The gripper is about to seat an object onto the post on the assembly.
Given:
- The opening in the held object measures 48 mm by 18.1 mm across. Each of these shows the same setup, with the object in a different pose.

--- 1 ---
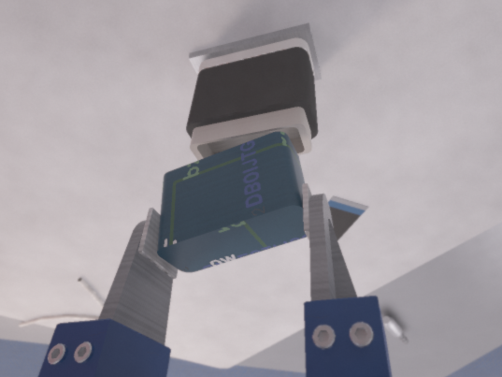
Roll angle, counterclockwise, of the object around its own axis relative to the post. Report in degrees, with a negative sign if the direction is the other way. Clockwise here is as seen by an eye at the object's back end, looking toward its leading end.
5
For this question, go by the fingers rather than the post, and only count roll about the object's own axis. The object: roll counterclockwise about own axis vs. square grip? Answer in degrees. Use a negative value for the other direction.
5
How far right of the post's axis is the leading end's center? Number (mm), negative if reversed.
-7
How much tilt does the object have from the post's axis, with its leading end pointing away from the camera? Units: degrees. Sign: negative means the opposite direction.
3
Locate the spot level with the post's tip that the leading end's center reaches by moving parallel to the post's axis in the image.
(234, 147)
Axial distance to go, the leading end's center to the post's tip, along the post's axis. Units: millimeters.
10 mm

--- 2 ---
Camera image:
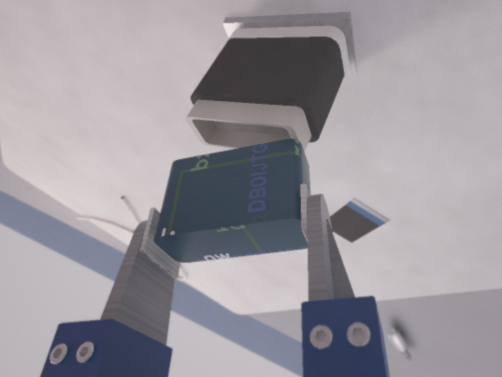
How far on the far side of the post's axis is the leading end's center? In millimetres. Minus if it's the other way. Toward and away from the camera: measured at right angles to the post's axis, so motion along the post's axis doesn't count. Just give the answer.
4
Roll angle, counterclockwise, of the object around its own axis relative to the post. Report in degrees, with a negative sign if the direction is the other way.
0
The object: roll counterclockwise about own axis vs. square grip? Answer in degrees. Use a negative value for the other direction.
0
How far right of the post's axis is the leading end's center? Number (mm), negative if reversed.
5
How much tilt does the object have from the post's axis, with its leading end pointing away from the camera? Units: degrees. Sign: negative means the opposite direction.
13
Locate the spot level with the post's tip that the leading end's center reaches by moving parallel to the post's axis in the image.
(250, 147)
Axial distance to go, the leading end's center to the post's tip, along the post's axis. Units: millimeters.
9 mm

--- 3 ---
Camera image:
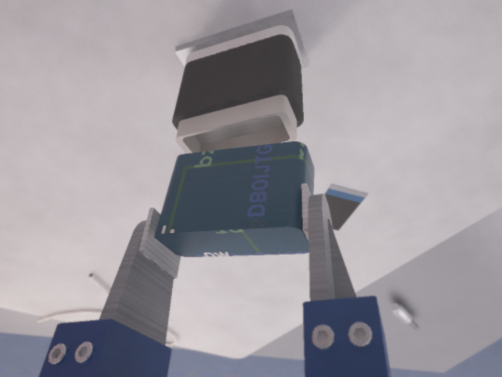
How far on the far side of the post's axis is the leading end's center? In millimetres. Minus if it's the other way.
-2
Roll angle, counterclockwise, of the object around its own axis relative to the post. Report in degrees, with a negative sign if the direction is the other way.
-3
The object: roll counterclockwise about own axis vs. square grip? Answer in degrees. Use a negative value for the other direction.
0
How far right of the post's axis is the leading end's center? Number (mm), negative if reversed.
4
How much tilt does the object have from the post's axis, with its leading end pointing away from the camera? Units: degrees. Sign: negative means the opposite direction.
-4
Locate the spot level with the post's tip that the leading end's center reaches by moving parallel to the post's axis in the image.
(247, 137)
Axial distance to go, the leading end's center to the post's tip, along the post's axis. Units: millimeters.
13 mm

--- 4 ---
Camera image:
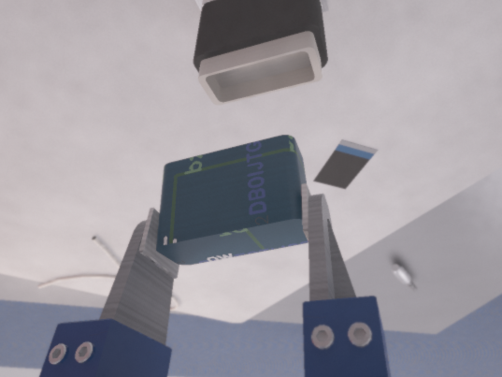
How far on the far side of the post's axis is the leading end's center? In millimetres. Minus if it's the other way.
14
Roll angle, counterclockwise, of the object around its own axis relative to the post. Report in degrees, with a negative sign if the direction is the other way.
-2
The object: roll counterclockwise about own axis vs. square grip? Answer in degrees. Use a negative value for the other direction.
0
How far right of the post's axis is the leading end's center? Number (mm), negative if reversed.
-8
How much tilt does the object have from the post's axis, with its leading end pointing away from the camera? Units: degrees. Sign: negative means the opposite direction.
0
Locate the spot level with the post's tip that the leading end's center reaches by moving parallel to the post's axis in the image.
(238, 102)
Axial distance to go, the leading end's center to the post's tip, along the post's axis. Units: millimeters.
31 mm

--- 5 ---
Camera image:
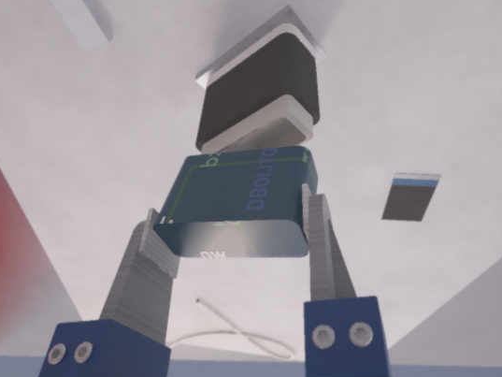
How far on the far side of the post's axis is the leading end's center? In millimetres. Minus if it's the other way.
2
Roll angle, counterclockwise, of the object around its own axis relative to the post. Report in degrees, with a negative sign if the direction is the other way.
-23
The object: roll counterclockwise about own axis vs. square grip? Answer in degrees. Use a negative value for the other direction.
0
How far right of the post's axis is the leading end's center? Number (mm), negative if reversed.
-1
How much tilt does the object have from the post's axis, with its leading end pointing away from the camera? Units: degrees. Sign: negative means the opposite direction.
4
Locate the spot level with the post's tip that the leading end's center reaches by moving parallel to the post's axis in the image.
(251, 154)
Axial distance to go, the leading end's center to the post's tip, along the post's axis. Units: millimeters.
8 mm

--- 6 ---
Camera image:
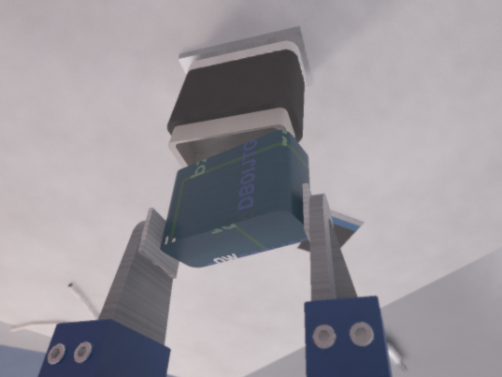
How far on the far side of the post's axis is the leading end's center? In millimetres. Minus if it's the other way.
2
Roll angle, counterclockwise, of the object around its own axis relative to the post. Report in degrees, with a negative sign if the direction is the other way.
14
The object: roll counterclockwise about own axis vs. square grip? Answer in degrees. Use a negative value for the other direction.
14
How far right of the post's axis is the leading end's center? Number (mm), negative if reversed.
5
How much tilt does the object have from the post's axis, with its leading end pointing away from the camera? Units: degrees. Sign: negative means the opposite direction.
-3
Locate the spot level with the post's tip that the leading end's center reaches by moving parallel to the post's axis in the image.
(242, 155)
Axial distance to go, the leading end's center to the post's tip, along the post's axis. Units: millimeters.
6 mm

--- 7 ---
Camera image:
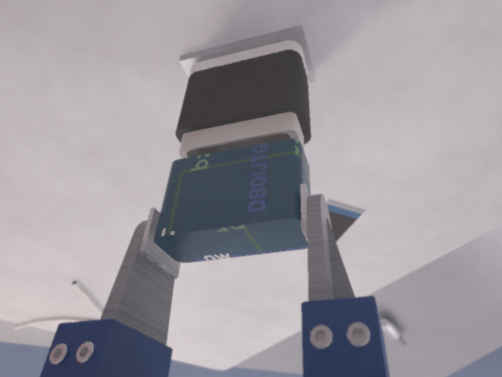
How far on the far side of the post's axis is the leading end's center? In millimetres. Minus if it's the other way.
0
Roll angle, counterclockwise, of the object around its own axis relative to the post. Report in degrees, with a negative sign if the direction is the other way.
0
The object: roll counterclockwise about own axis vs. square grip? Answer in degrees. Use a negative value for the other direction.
0
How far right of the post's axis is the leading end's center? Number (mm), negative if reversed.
0
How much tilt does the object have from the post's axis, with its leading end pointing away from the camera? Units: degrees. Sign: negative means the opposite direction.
0
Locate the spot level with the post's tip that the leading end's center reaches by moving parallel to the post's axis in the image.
(241, 155)
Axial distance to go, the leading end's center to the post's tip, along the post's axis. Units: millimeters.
6 mm

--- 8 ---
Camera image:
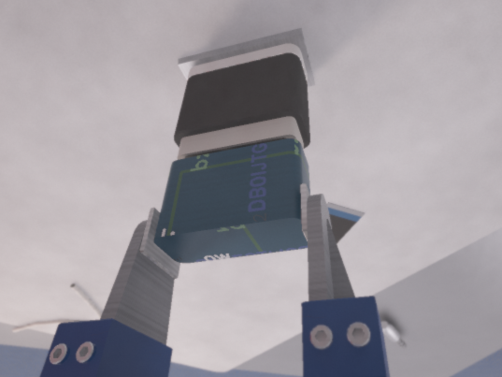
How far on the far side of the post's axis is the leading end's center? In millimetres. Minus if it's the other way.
0
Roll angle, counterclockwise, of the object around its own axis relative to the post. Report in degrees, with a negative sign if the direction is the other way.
0
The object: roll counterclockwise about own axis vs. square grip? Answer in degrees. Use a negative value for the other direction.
0
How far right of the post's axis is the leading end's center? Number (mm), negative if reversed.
0
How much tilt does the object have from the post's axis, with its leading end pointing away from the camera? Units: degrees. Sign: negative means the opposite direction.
0
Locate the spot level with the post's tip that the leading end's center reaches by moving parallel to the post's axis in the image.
(240, 159)
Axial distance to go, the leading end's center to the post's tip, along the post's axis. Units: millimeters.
3 mm
